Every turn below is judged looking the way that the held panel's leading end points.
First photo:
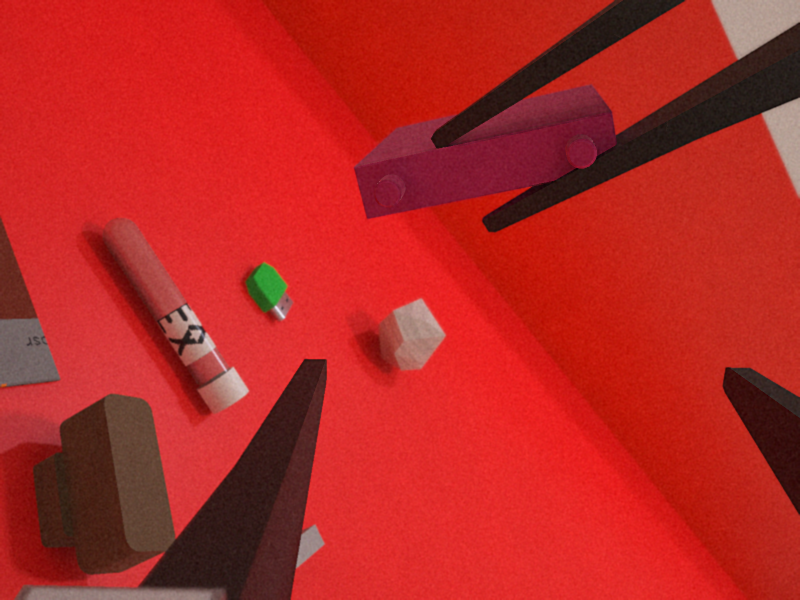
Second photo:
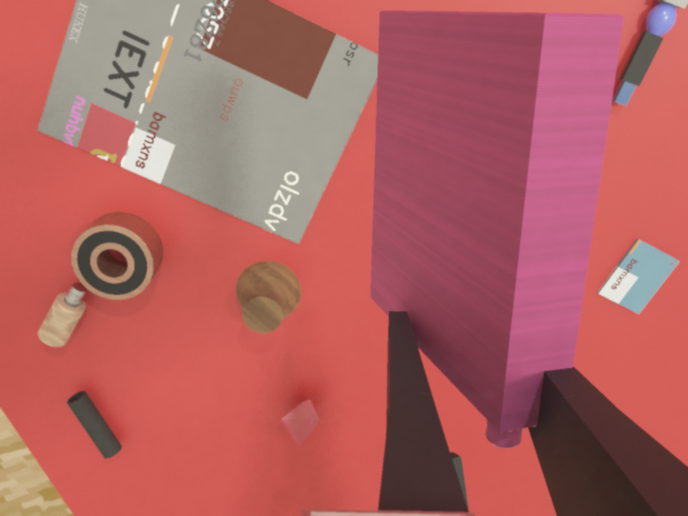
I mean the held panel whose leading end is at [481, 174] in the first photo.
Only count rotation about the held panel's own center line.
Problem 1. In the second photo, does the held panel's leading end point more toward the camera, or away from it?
Away
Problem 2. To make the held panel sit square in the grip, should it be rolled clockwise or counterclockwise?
Clockwise
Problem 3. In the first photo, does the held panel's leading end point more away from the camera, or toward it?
Toward
